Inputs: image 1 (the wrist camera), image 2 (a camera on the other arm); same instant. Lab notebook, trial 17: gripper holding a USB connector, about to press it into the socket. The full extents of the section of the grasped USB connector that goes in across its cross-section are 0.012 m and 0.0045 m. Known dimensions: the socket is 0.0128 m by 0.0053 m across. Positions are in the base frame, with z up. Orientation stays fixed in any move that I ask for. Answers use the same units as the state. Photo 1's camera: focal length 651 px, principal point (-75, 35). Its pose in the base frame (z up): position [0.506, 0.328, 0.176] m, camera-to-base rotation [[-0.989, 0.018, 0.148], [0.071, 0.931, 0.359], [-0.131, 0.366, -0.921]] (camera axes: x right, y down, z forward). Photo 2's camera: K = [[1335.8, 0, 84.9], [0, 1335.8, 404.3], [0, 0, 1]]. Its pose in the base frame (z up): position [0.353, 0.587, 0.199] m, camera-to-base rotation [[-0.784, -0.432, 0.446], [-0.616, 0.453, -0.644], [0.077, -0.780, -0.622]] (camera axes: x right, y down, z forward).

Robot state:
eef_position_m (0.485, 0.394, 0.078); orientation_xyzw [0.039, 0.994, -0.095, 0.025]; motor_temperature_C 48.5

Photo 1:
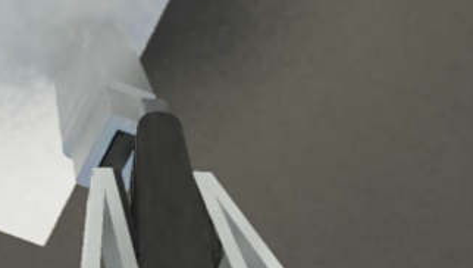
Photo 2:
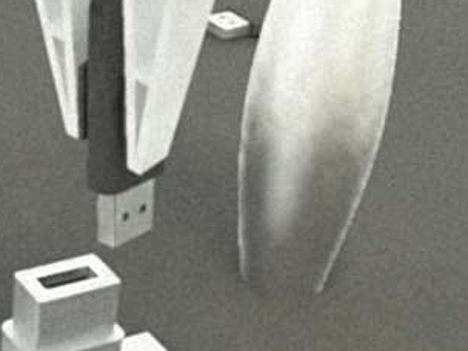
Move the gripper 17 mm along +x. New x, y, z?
(0.502, 0.394, 0.078)
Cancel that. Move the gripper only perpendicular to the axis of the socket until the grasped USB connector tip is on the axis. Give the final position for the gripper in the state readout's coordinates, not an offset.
(0.490, 0.406, 0.078)
